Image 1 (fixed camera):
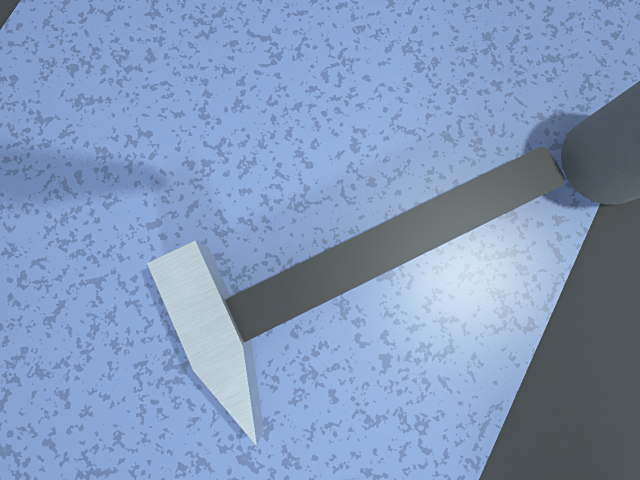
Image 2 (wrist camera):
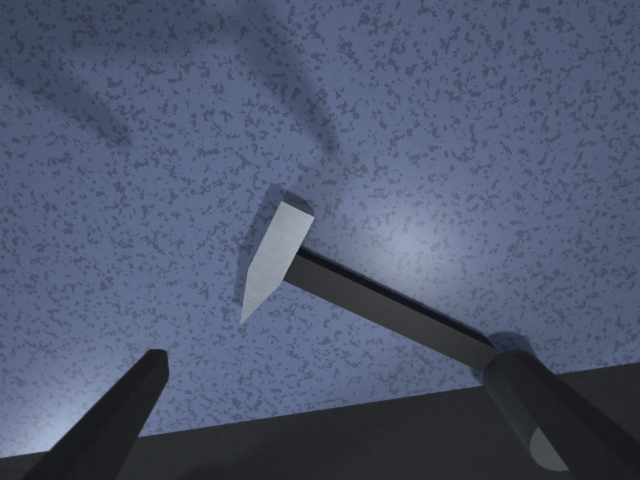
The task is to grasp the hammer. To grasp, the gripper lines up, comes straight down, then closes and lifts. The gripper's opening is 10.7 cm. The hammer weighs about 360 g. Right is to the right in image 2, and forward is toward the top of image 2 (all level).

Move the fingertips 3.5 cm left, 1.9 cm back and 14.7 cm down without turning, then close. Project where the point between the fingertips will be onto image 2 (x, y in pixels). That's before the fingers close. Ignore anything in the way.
(276, 265)

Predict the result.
It's held firmly, and lifts cleanly.
